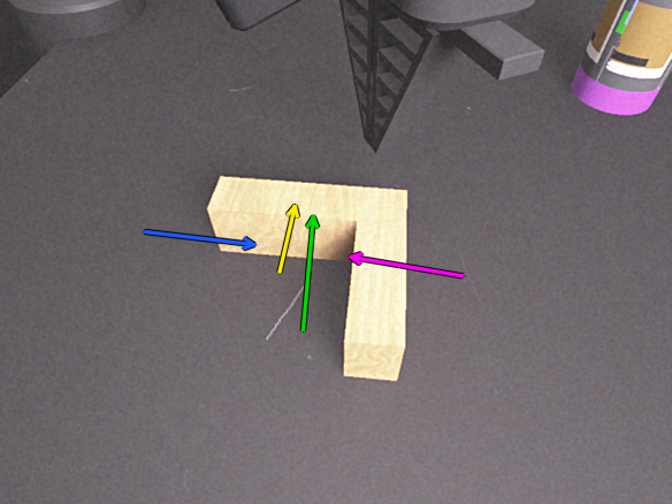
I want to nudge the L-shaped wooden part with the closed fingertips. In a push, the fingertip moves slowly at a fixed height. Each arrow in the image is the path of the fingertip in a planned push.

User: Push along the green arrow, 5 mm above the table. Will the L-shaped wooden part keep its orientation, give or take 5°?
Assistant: No
